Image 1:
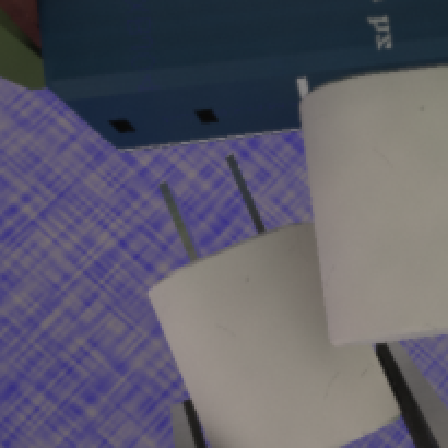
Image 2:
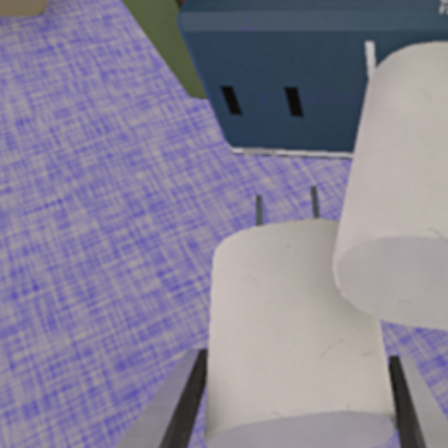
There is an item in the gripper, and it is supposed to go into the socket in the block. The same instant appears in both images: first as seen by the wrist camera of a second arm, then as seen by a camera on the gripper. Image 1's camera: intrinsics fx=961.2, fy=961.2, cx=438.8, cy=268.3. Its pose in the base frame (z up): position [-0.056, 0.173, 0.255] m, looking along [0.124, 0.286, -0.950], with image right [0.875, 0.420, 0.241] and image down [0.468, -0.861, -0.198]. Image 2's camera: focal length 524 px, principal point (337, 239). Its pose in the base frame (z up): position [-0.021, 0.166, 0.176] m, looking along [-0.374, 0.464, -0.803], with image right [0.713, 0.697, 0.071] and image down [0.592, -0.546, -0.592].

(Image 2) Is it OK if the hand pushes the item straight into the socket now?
No. Swing the item's tail end 14° left and 8° away from the camera, pivoting on its tip. Shift the item 11.2 mm left and 24.9 mm toward the camera. Then push it straight in.
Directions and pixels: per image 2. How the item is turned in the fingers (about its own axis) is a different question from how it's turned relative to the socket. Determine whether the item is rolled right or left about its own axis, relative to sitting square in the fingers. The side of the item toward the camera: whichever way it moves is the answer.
Left
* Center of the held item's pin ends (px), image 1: (198, 171)
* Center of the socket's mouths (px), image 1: (165, 121)
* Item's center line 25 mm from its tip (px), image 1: (251, 297)
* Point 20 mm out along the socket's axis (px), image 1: (179, 249)
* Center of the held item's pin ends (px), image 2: (288, 198)
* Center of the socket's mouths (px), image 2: (262, 101)
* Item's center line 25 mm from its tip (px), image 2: (294, 289)
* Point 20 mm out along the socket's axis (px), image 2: (234, 180)
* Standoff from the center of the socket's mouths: 2.0 mm
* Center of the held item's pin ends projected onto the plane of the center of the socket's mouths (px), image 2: (290, 191)
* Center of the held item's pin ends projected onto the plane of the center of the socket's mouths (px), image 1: (197, 160)
